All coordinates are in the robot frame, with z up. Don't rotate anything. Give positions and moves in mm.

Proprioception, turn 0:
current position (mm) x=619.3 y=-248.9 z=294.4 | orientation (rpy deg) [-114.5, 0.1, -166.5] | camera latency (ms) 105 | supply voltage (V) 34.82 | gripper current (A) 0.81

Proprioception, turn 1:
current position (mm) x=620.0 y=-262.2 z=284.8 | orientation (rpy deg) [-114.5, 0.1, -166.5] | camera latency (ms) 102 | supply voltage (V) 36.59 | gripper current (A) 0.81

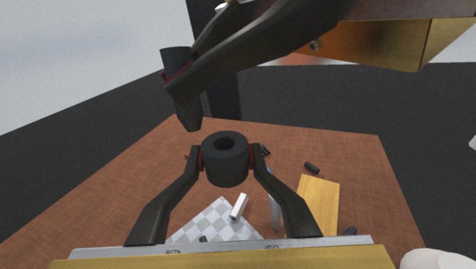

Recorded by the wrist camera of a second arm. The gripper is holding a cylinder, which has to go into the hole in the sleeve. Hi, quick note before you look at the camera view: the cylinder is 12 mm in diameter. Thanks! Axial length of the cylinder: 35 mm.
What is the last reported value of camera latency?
102 ms
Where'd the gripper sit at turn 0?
x=619.3 y=-248.9 z=294.4
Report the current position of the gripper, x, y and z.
x=620.0 y=-262.2 z=284.8
